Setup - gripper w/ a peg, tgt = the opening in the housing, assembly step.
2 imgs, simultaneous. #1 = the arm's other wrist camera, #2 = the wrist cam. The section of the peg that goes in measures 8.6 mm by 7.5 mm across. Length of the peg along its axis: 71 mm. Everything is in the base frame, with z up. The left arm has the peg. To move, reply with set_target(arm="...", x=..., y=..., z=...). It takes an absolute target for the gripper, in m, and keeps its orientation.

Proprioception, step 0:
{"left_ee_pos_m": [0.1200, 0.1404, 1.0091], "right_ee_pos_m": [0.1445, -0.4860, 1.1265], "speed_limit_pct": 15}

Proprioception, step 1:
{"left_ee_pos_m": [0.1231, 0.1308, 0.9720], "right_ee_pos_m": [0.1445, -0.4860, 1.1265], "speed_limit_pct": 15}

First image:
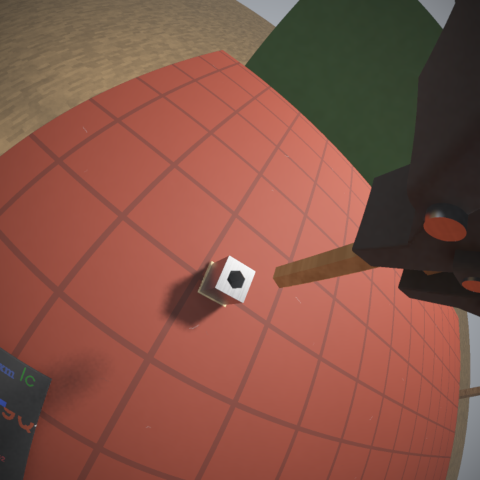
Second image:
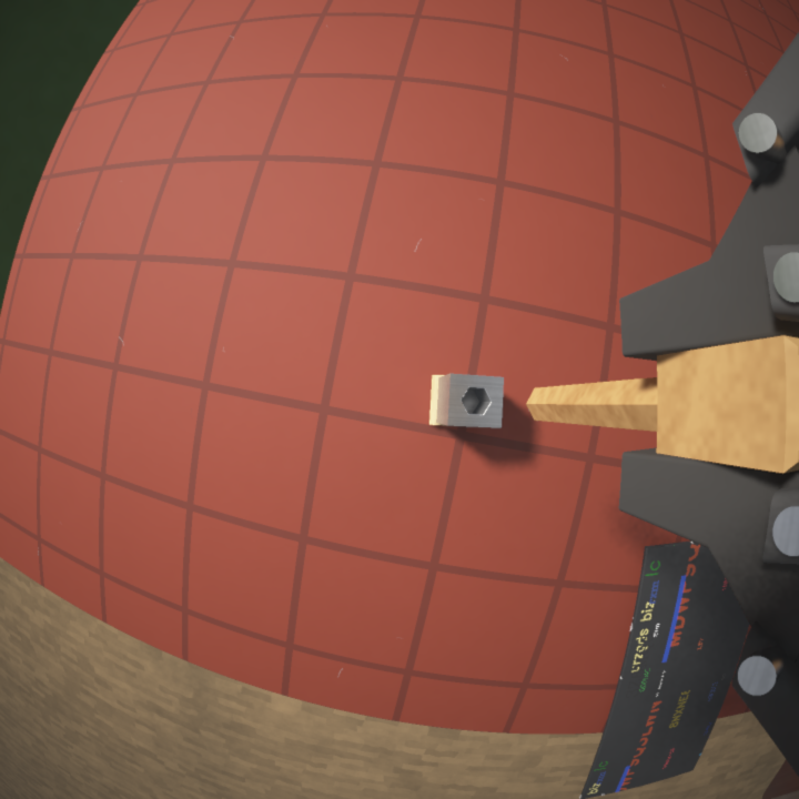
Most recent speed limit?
15%
